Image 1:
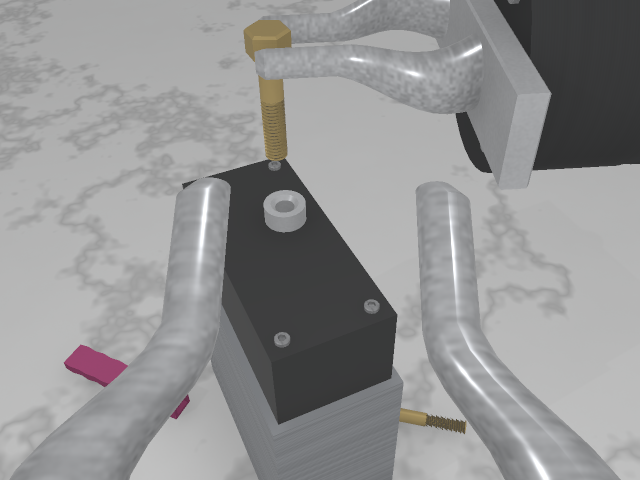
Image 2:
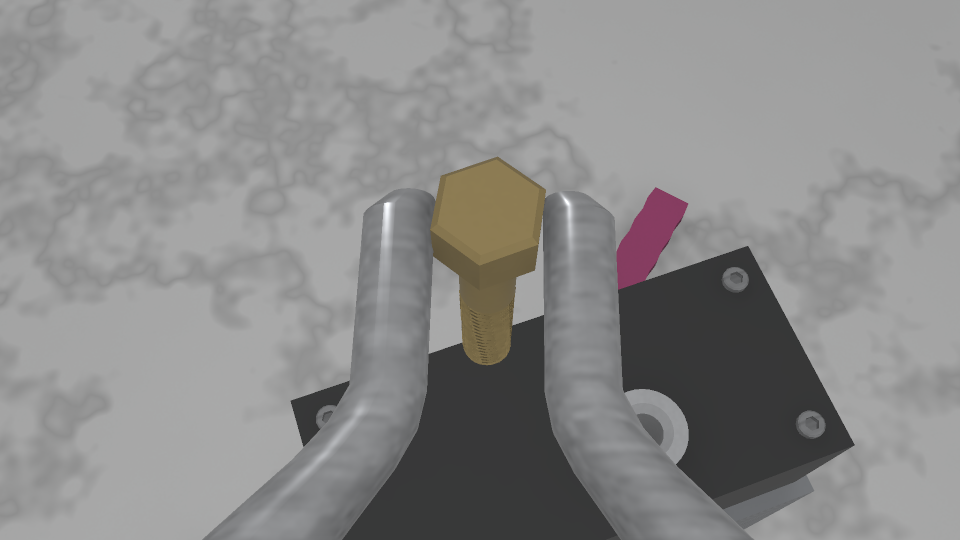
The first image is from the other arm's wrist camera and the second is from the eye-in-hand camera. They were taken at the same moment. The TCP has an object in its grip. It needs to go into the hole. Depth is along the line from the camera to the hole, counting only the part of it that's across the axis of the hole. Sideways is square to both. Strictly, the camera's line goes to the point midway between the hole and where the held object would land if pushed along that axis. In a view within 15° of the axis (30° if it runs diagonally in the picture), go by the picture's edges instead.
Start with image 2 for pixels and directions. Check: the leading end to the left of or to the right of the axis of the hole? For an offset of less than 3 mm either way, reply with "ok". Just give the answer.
Left
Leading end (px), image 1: (276, 154)
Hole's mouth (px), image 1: (284, 203)
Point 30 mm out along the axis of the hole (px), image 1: (279, 126)
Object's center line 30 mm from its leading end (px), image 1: (268, 48)
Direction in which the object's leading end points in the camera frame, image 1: [0.02, 0.73, 0.68]
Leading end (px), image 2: (486, 343)
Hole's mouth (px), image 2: (645, 430)
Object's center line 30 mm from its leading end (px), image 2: (488, 231)
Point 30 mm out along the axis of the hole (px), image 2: (684, 373)
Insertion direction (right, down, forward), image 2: [0.00, 0.41, 0.91]
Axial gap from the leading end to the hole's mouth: 38 mm
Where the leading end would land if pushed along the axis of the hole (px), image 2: (485, 423)
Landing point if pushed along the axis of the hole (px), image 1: (284, 258)
